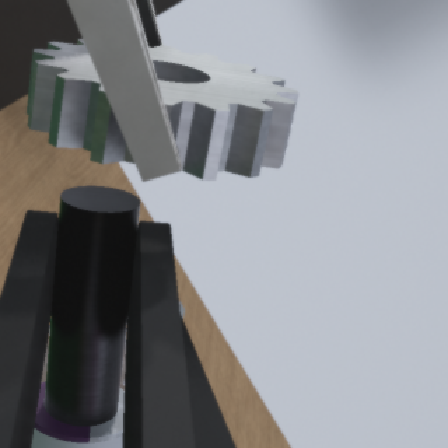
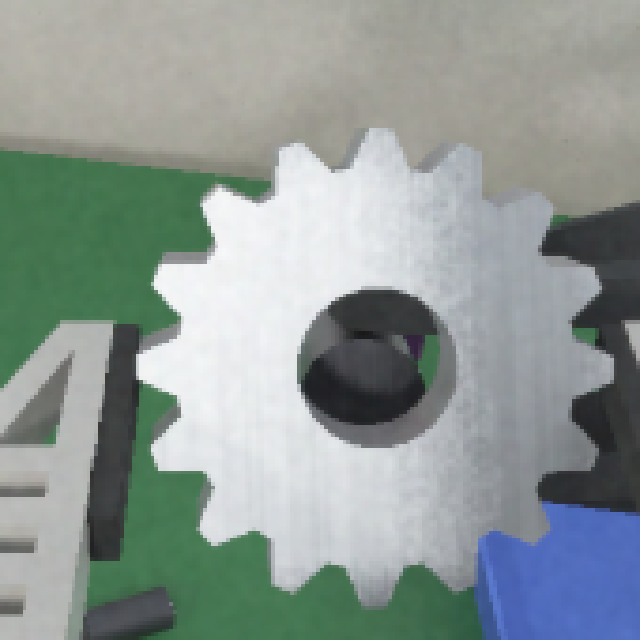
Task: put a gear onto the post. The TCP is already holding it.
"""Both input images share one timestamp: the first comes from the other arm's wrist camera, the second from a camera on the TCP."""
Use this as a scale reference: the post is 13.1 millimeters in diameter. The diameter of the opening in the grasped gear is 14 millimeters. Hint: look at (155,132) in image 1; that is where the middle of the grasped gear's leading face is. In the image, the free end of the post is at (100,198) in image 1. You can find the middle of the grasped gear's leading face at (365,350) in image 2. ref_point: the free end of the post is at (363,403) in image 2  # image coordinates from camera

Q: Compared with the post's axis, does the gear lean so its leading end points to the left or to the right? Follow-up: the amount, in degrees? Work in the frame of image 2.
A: Left, 2°
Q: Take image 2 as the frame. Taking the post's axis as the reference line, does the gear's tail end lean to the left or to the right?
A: Right
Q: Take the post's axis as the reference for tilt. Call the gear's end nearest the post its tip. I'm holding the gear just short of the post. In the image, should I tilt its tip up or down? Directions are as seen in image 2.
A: Up
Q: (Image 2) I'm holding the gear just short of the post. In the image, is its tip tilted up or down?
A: Down
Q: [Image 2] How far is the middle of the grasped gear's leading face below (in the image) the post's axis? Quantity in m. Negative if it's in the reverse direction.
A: -0.008
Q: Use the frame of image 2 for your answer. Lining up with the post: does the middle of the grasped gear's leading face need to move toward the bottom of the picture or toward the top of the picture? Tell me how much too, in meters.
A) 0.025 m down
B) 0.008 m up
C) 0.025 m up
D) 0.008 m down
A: D
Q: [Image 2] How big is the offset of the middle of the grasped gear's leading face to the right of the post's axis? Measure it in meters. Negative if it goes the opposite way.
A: -0.001
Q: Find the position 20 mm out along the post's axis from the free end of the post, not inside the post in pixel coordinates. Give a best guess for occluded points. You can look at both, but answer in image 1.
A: (112,77)
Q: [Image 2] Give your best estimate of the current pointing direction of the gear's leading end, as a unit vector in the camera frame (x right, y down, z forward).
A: [-0.05, 0.00, 1.00]
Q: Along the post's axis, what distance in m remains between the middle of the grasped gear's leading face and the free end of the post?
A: 0.012 m
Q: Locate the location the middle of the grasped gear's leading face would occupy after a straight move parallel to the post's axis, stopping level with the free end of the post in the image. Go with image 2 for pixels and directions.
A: (357,326)
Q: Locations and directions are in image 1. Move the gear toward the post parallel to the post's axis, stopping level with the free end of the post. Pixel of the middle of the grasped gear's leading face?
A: (148,202)
